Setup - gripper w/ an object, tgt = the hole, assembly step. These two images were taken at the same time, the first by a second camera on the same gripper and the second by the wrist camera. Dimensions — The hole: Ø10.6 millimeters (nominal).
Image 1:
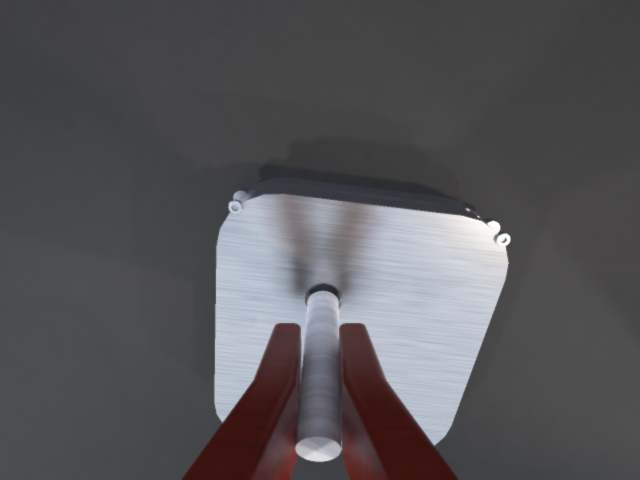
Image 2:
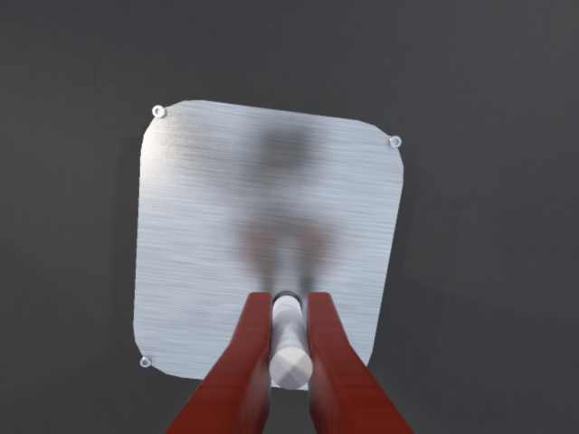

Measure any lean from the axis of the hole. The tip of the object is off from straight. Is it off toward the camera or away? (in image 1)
toward

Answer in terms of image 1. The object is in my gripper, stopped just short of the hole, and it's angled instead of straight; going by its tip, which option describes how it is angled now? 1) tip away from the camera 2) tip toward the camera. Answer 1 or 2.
2
